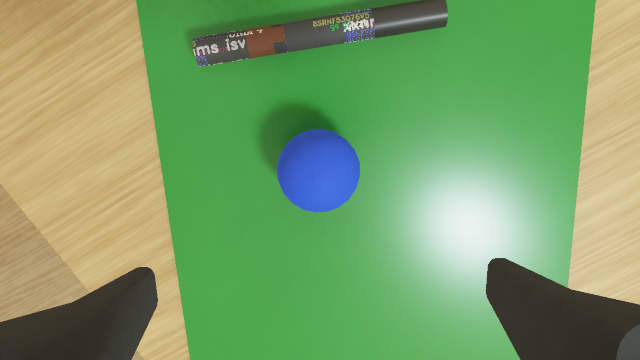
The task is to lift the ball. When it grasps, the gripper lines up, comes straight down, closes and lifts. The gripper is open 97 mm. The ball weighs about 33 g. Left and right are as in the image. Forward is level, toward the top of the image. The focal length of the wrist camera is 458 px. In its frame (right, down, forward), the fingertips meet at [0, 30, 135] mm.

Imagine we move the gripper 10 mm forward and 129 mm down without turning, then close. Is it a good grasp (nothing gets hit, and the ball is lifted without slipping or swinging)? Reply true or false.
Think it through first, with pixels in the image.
Open fingertips: [232, 158] and [405, 153]
Their height above the table: 28 mm
Way in: clear.
The fingers overlap it by 19 mm from their tips.
Width at the pads: 44 mm
Once gripped, the pads press on it about 15° from head-on.
Weight: about 33 g
Center of mass: [318, 170], 10 mm horizontally from the middle of where it's gripped
The pads can hold that.
Answer: true
